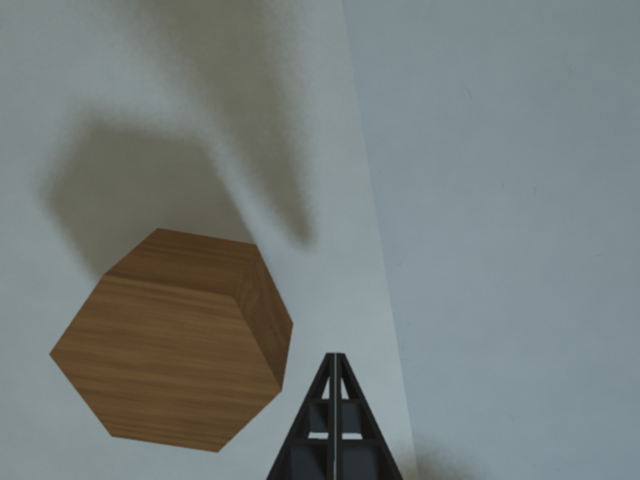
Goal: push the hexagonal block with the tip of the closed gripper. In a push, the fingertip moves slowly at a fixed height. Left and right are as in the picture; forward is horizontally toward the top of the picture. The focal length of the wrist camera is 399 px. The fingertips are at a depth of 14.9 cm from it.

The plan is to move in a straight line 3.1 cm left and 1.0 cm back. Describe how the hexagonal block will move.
It slides, and turns clockwise by about 10° (seen from above).

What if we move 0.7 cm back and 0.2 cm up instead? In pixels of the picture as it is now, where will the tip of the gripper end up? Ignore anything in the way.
[335, 380]

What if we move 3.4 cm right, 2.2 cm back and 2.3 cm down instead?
[411, 368]
